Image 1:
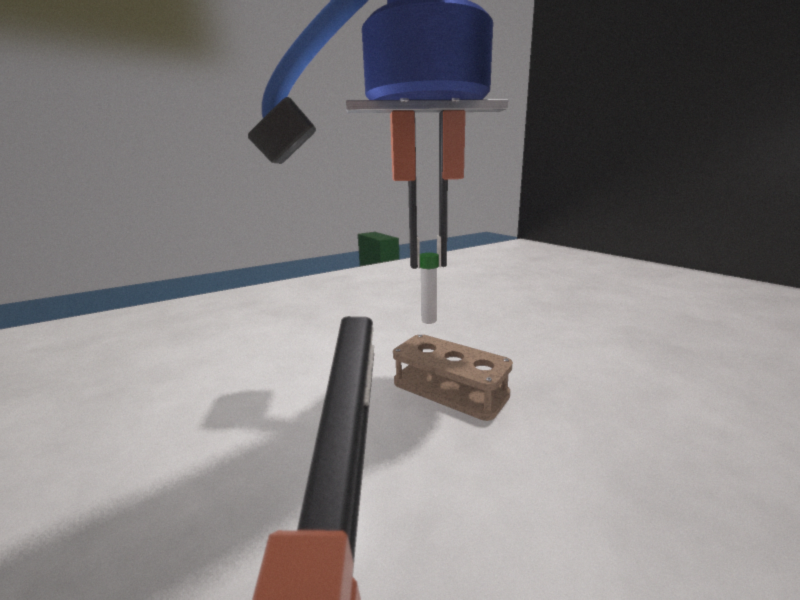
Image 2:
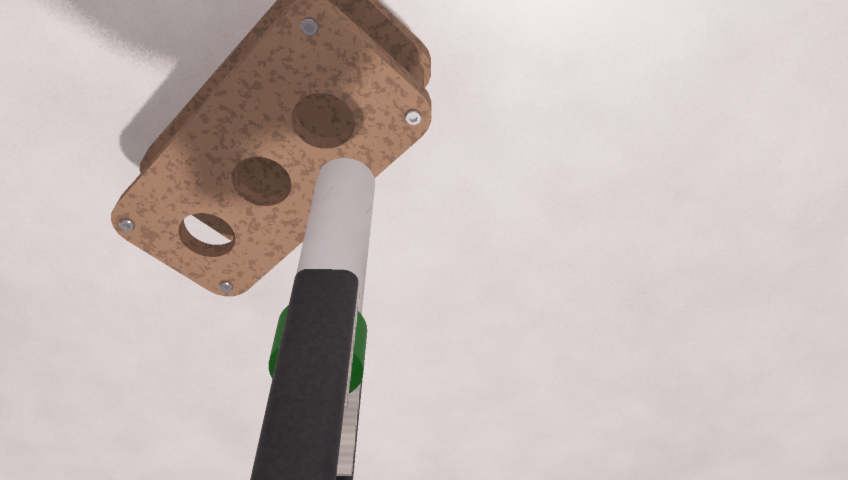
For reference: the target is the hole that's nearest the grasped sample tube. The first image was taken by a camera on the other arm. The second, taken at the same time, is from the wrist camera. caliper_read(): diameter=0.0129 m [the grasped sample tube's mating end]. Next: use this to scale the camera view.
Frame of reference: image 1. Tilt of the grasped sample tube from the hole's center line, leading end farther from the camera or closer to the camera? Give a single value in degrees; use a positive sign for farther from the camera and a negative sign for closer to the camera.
0
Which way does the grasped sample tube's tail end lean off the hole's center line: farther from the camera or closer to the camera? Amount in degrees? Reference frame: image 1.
0°
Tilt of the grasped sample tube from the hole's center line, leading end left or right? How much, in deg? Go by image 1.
0°
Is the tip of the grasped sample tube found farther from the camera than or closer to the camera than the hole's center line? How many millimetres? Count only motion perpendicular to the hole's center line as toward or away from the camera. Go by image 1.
7.9 mm farther
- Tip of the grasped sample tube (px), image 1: (429, 321)
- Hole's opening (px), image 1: (427, 347)
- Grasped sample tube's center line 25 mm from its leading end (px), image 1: (429, 292)
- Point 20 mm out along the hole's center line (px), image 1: (426, 325)
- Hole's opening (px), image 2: (323, 121)
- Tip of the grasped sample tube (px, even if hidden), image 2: (346, 180)
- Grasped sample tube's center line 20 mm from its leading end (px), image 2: (337, 235)
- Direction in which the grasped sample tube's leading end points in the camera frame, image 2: [0.00, -0.63, 0.78]
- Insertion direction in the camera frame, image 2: [0.00, -0.63, 0.78]
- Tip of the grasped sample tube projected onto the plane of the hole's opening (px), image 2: (354, 133)
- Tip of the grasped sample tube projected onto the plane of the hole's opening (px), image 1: (429, 343)
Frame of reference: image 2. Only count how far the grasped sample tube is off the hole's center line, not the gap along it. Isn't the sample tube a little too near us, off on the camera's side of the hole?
No
